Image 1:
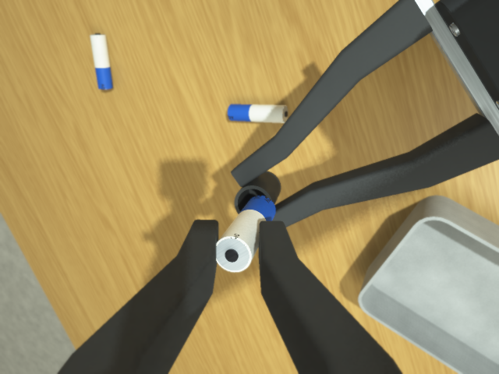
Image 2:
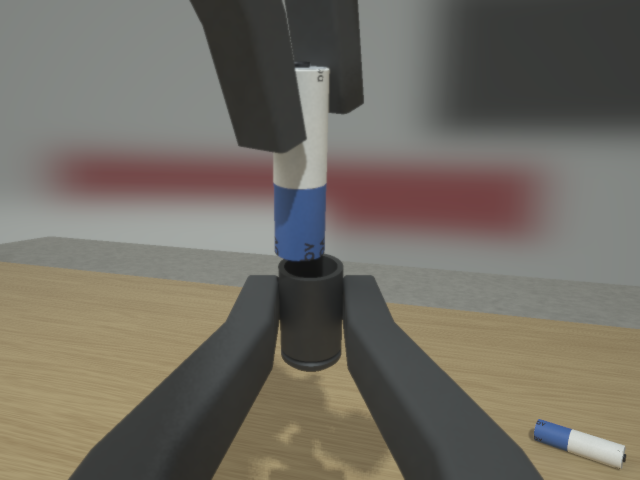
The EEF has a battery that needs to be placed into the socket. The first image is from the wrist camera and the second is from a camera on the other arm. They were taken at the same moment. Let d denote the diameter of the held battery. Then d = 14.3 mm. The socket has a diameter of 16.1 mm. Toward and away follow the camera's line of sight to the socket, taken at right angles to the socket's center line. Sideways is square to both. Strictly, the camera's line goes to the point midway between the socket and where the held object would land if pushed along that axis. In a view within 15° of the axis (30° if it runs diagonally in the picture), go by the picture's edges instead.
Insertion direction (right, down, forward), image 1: [0.22, -0.28, 0.93]
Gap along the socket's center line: 6.5 mm
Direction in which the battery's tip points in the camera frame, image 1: [0.25, -0.28, 0.93]
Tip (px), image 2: (299, 251)
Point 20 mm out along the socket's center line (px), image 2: (310, 202)
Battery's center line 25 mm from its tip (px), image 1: (248, 228)
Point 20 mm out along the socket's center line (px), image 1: (244, 218)
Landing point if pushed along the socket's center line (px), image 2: (299, 272)
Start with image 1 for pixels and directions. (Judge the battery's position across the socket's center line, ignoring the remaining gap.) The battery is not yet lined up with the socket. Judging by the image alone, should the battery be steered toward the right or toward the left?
Toward the left
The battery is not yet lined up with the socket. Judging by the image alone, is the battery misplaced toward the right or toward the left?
Toward the right
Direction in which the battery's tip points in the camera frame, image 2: [-0.02, 0.93, 0.37]
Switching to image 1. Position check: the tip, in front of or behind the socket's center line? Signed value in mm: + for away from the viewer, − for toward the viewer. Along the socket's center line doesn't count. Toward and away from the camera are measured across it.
-2.6
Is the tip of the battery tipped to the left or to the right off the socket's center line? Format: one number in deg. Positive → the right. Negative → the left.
1
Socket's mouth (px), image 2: (310, 265)
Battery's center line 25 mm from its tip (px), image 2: (300, 165)
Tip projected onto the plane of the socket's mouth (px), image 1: (263, 204)
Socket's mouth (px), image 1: (253, 204)
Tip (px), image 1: (261, 209)
